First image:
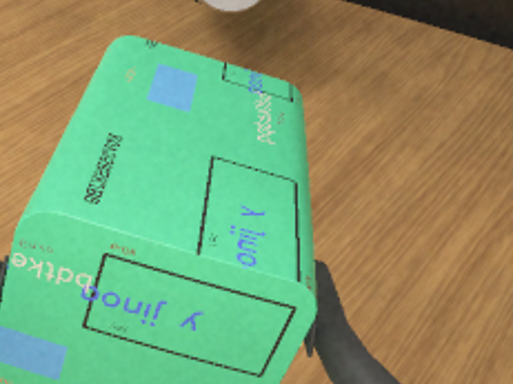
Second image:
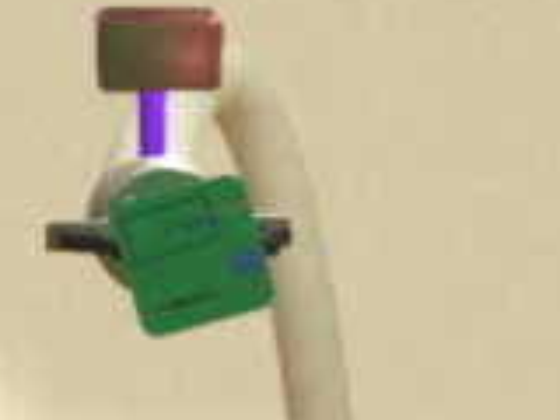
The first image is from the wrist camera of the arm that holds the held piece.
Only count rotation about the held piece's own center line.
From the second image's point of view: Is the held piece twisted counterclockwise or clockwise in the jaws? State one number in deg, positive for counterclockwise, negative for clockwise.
15
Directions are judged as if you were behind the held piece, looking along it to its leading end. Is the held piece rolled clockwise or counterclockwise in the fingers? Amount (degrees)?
15 degrees clockwise
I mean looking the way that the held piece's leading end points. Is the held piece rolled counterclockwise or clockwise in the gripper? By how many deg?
15 degrees clockwise
